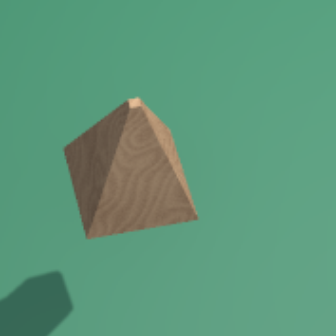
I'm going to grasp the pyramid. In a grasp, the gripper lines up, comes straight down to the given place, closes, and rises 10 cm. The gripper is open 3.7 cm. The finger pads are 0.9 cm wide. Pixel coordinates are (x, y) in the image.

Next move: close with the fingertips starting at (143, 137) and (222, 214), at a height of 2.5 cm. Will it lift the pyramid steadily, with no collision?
No.
